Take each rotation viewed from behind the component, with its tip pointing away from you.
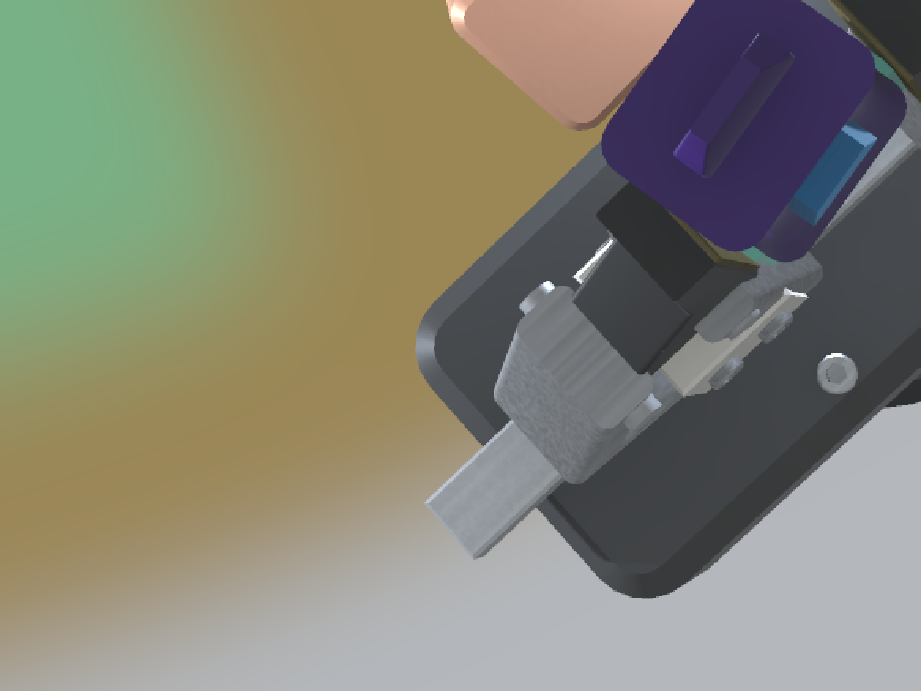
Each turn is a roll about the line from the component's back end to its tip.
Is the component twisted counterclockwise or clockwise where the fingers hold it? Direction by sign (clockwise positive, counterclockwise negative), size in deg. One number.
10.8
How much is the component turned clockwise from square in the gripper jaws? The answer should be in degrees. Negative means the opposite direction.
10.8
